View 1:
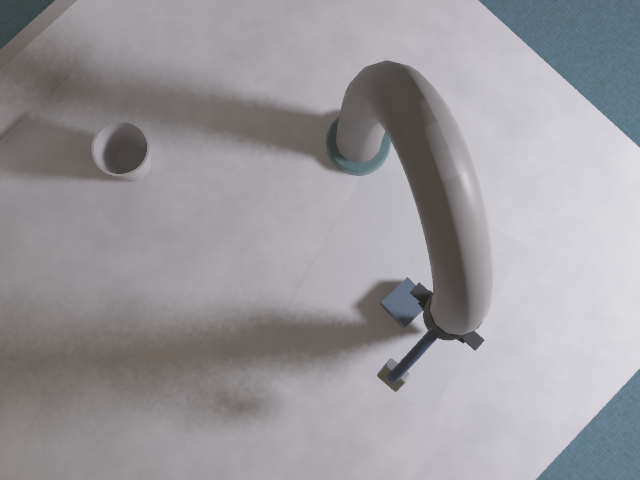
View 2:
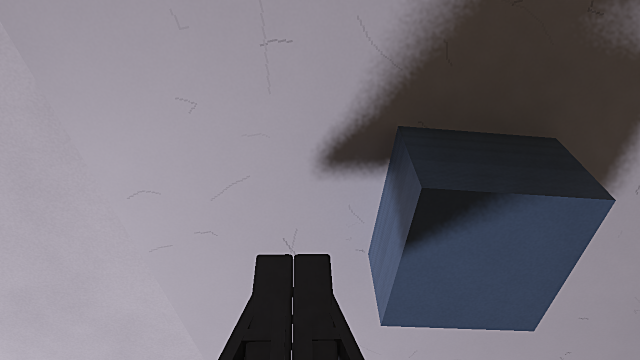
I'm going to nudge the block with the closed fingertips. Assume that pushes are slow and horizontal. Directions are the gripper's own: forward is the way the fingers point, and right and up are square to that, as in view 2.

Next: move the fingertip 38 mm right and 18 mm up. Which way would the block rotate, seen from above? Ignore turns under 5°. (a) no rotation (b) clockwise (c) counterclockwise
b

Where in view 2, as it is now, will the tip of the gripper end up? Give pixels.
(441, 213)

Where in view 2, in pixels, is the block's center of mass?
(468, 232)

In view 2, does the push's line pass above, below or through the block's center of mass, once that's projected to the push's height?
Above it

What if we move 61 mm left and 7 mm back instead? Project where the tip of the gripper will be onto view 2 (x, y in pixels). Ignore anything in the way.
(54, 285)

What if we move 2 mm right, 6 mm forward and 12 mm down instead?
(300, 276)

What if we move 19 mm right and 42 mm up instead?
(376, 129)

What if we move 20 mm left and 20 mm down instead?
(226, 311)

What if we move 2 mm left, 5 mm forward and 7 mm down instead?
(285, 268)
